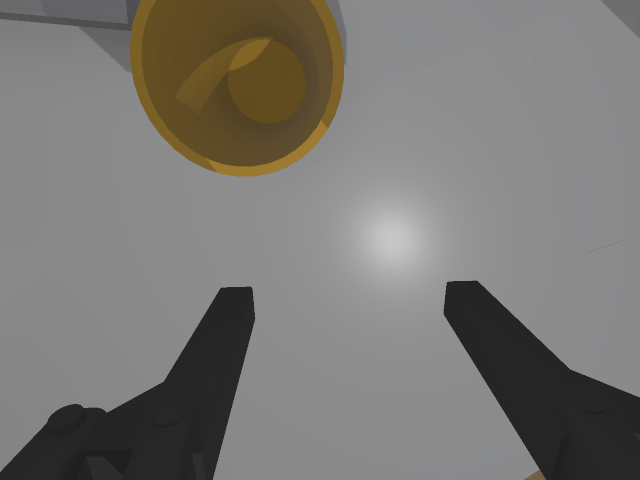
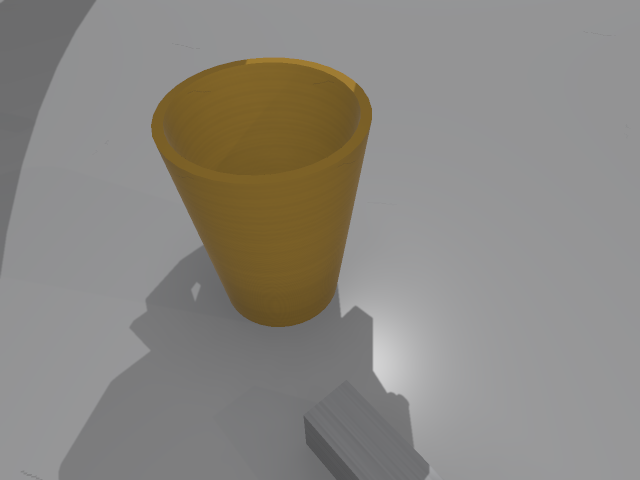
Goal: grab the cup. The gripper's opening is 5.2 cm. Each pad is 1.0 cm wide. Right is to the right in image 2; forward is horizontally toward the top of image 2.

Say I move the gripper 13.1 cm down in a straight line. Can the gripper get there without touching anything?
No
